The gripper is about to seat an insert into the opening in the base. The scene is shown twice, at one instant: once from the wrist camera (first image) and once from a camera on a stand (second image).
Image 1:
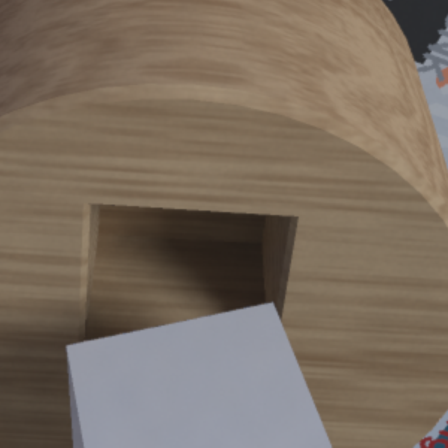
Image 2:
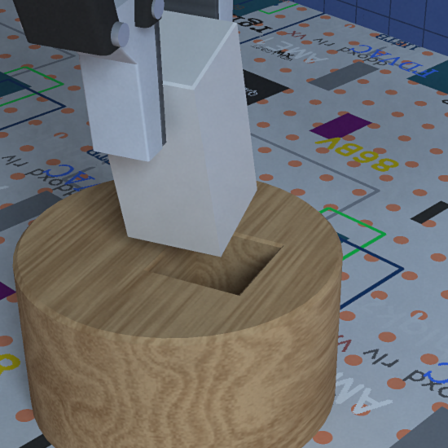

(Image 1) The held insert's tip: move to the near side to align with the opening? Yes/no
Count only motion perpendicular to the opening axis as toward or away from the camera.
Yes
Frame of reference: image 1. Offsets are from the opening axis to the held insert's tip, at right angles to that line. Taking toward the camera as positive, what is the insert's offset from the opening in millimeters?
-6.3 mm
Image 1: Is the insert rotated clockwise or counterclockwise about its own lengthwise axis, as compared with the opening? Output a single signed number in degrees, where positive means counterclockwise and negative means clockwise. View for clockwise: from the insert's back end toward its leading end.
4
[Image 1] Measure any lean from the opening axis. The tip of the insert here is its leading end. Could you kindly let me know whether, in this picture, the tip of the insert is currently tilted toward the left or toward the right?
The tip is tilted toward the left.
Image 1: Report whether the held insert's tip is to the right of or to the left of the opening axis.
Left
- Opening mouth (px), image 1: (183, 287)
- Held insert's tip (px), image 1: (171, 391)
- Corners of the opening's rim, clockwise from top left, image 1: (89, 208), (291, 220), (269, 359), (83, 348)
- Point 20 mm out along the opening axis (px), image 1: (180, 428)
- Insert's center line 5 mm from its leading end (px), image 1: (181, 427)
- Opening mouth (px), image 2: (215, 256)
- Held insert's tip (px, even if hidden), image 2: (193, 214)
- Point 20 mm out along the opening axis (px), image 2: (214, 188)
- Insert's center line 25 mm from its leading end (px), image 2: (180, 138)
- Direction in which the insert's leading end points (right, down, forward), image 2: [0.02, 0.67, 0.75]
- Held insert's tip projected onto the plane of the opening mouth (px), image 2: (195, 249)
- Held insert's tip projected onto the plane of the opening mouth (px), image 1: (173, 321)
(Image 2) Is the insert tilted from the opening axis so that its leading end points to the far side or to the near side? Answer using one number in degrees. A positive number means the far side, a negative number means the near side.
14
